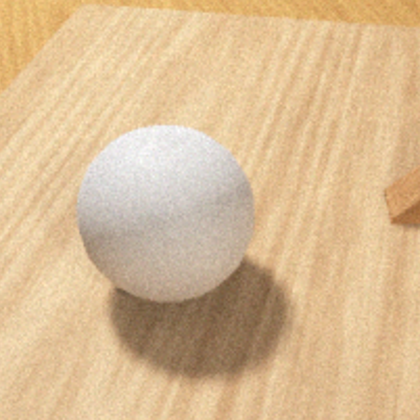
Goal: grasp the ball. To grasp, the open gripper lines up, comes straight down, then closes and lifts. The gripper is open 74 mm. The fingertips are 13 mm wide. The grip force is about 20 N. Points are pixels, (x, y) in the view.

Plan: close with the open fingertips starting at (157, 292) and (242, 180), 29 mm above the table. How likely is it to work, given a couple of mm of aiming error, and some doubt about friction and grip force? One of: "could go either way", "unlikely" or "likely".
likely
